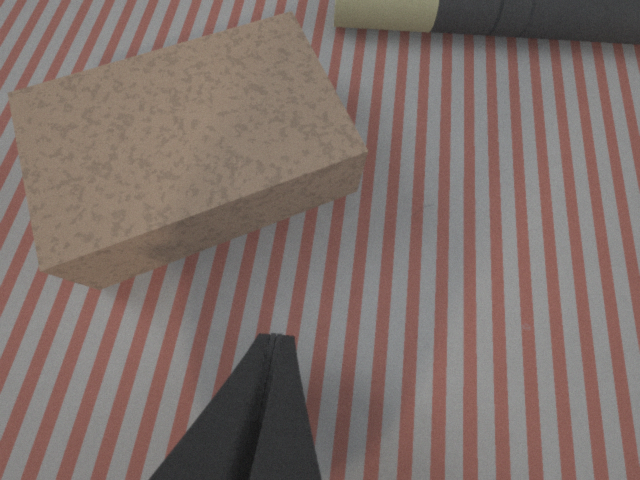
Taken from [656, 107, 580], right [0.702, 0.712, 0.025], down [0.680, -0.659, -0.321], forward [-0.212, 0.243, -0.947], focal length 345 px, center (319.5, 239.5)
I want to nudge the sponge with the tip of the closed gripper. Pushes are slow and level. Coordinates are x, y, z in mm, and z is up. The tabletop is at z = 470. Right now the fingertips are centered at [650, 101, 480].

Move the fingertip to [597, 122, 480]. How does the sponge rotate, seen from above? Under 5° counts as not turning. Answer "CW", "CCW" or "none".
none
